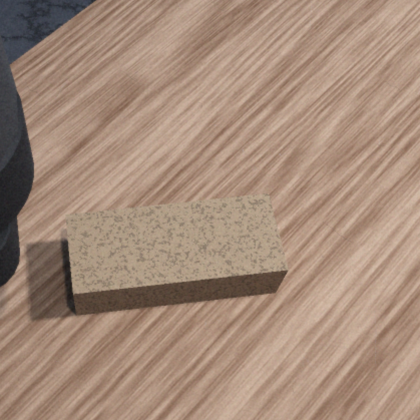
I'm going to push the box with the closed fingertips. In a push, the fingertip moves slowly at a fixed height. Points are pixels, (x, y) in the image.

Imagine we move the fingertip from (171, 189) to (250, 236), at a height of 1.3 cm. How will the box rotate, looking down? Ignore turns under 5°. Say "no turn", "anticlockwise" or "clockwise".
clockwise
